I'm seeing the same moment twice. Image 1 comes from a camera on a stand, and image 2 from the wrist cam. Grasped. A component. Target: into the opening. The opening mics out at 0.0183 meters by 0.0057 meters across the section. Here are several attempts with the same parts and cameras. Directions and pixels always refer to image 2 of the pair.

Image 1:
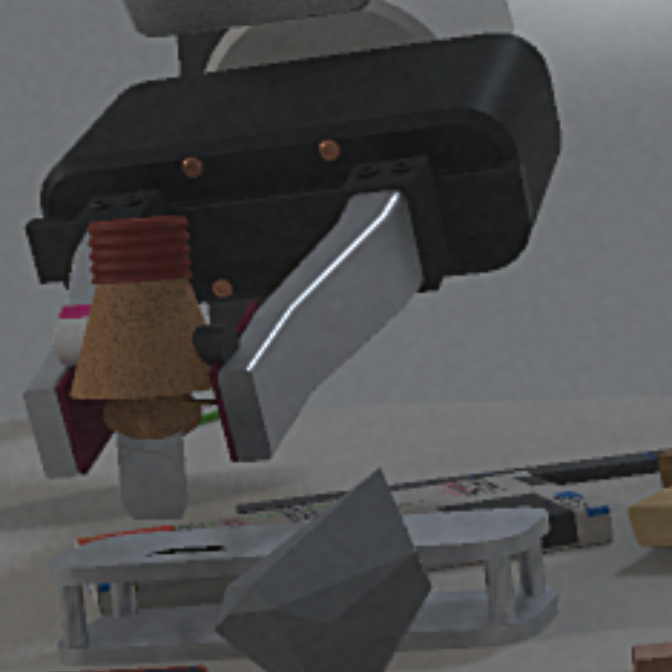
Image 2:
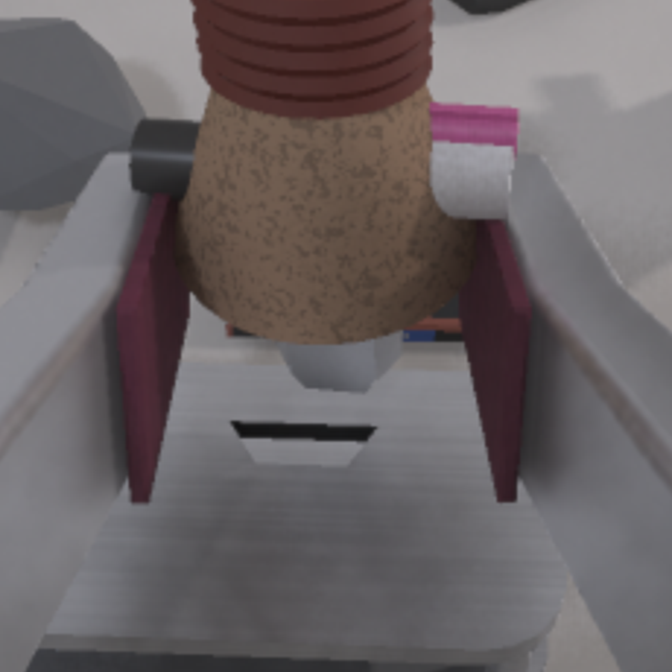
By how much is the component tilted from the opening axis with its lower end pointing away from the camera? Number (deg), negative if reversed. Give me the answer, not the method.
0
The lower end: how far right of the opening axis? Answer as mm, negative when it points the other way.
4
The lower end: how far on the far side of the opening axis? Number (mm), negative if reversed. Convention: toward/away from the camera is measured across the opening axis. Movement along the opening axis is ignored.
4
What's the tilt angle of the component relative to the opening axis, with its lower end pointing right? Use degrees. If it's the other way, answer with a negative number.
3
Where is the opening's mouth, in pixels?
[302, 443]

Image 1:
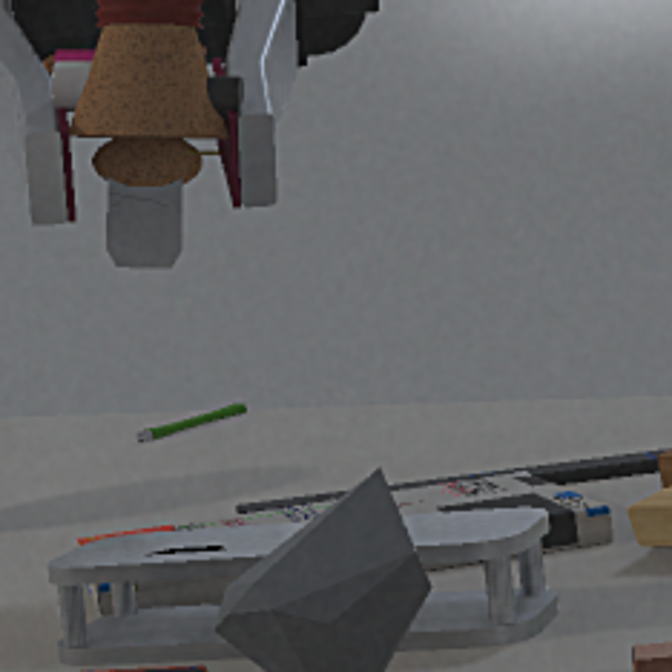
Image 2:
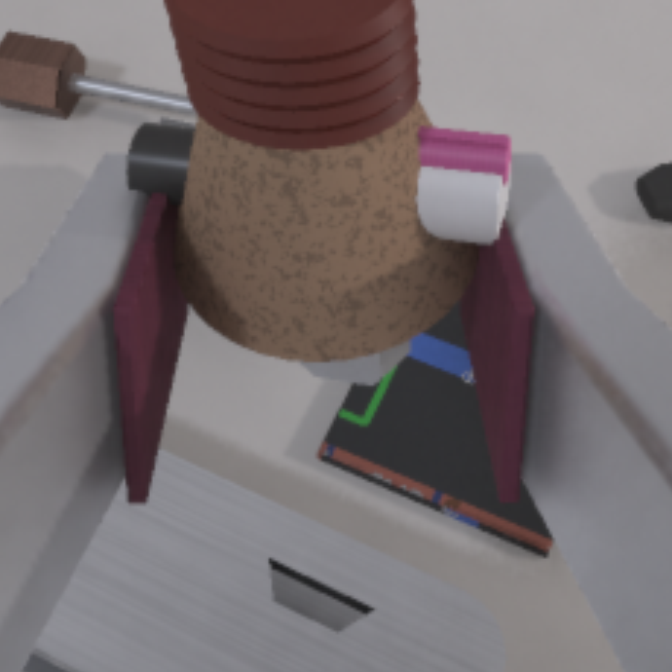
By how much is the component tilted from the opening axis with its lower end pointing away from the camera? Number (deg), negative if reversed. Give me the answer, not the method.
1
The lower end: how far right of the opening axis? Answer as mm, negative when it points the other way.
2
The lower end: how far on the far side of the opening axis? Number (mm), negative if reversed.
4
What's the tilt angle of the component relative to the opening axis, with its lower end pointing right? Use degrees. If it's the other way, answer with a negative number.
8
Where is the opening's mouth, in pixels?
[313, 599]

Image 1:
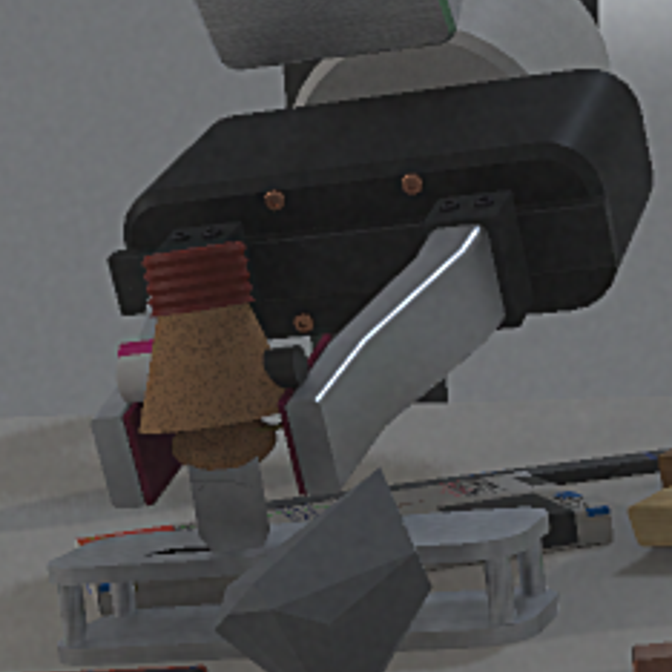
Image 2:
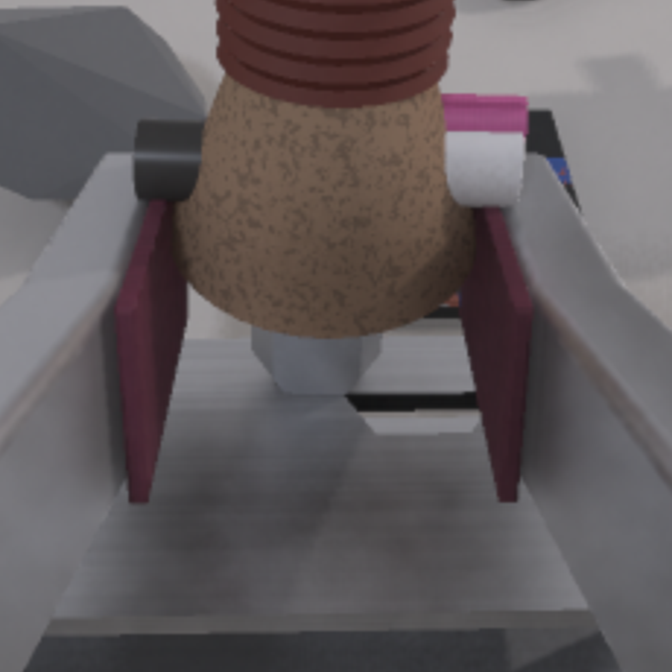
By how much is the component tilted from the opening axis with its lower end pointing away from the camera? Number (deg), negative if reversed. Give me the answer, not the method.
0
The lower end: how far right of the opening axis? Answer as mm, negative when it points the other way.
-13
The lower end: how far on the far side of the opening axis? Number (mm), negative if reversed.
3
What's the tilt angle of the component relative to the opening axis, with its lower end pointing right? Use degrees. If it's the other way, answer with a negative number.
-2
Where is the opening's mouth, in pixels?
[421, 412]

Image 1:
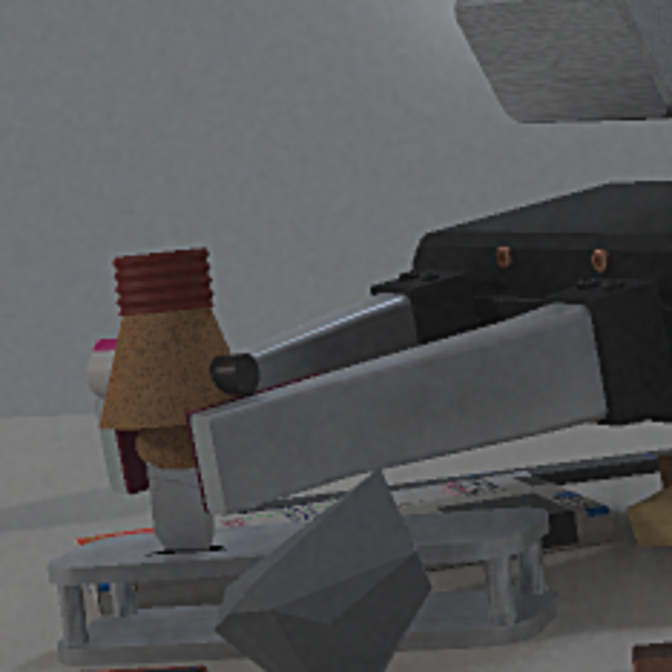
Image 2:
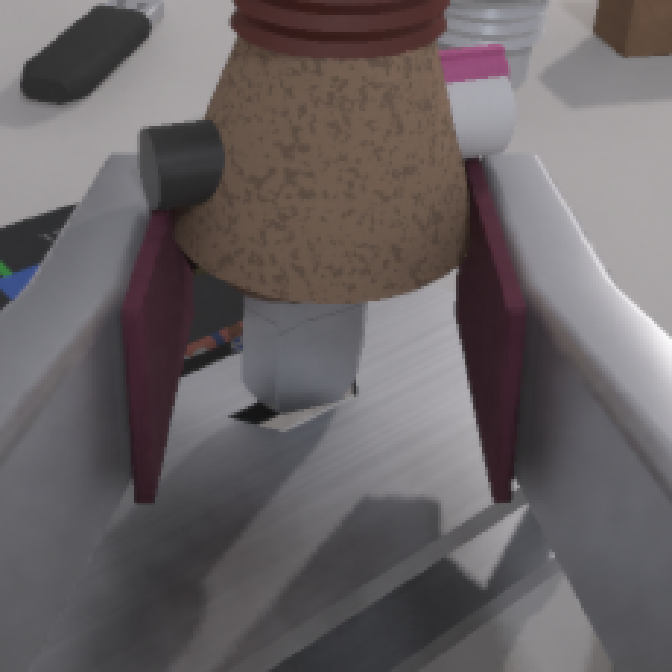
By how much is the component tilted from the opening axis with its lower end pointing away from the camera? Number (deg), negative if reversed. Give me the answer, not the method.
2
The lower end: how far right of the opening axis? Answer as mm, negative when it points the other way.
0
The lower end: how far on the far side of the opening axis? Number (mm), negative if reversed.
0
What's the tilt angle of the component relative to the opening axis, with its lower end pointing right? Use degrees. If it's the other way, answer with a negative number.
-1
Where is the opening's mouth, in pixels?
[306, 399]
